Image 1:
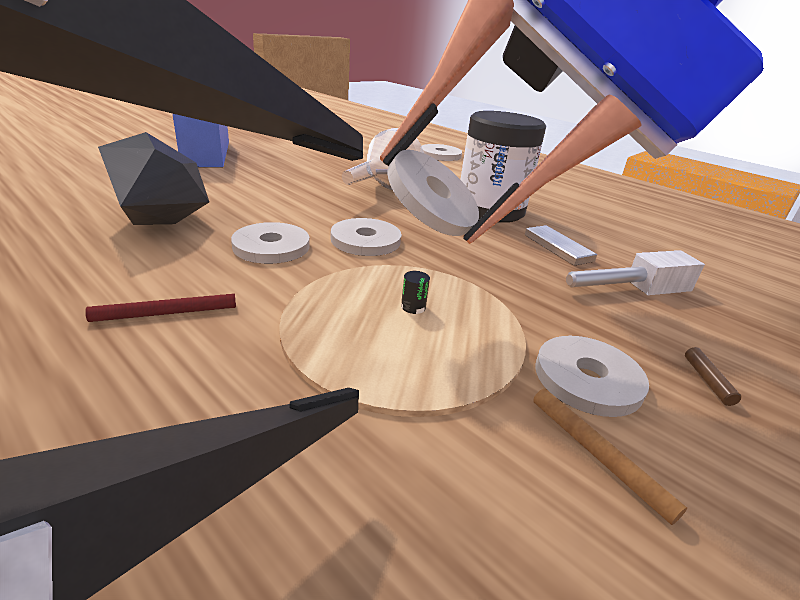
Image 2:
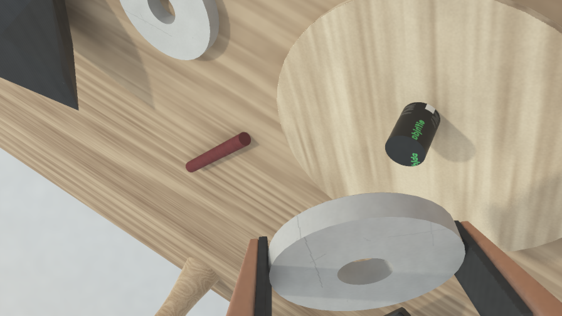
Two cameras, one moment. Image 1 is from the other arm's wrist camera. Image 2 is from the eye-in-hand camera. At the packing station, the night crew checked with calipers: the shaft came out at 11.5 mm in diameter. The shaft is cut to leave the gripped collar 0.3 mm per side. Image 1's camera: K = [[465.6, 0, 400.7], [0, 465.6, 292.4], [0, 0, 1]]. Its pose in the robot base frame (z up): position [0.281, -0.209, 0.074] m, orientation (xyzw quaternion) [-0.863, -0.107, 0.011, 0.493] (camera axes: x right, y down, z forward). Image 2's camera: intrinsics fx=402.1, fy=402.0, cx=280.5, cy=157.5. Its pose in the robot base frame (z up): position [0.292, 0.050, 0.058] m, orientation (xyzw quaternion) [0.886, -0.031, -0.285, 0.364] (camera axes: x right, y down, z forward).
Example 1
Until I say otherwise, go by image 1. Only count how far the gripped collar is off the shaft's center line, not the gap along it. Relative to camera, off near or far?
Far
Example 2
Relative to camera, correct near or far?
Near
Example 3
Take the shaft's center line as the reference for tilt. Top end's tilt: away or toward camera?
toward
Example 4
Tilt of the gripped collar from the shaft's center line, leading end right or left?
left
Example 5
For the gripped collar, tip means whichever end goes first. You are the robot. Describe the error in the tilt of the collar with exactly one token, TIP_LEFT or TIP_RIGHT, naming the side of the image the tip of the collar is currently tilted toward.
TIP_LEFT
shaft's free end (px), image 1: [417, 276]
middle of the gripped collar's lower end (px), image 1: [430, 197]
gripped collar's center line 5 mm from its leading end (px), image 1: [437, 188]
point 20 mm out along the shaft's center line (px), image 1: [422, 235]
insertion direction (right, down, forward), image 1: [-0.09, 0.85, 0.51]
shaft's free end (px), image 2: [404, 151]
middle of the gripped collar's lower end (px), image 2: [360, 248]
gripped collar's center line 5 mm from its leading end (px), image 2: [364, 268]
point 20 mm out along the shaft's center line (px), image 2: [380, 202]
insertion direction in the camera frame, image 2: [0.48, -0.66, 0.57]
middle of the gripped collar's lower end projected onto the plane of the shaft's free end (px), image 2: [408, 145]
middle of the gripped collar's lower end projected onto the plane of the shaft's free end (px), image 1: [420, 274]
